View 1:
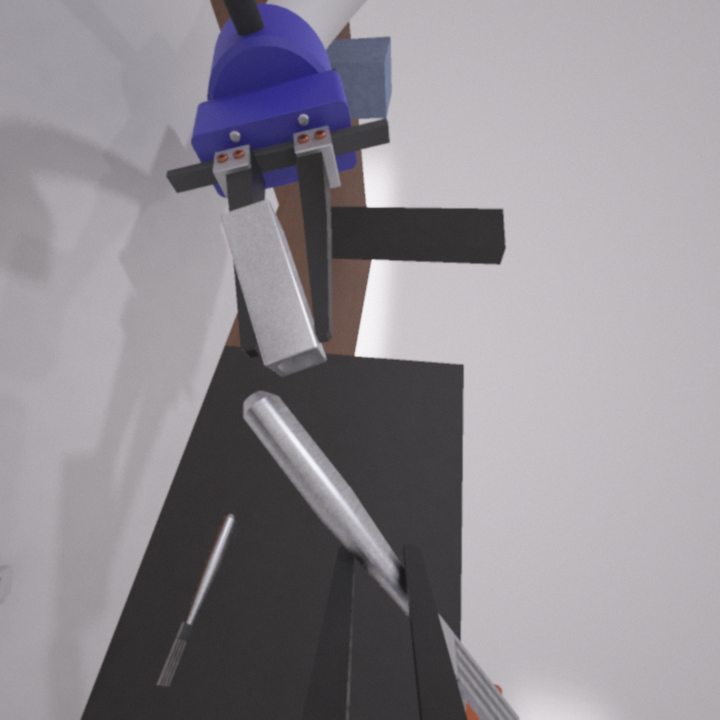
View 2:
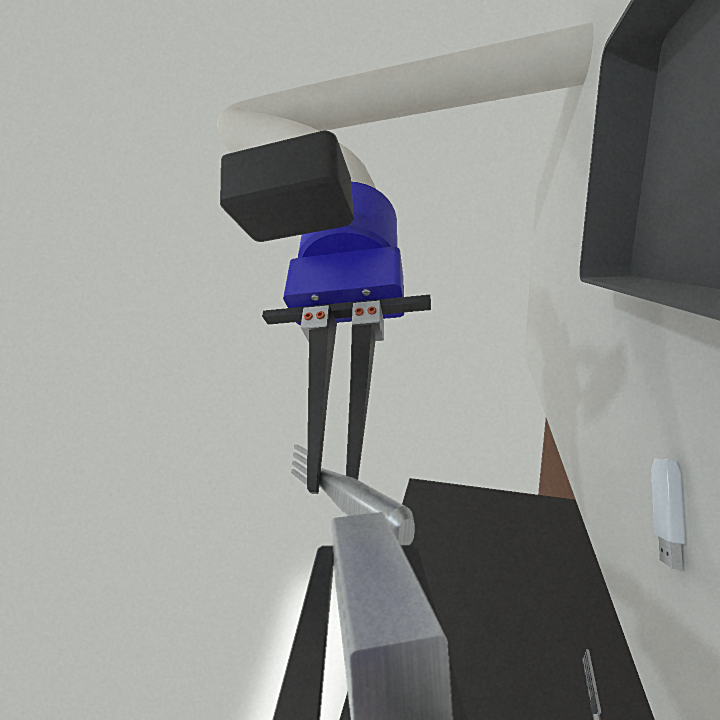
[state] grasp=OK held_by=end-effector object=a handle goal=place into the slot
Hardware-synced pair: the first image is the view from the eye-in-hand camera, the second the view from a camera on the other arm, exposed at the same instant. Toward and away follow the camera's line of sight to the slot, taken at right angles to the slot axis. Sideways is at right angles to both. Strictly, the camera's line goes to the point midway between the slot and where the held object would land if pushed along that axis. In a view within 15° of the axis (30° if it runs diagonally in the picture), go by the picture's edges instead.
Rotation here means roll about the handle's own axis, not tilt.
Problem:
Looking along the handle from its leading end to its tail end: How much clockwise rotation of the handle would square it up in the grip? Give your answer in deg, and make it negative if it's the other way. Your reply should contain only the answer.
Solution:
-11
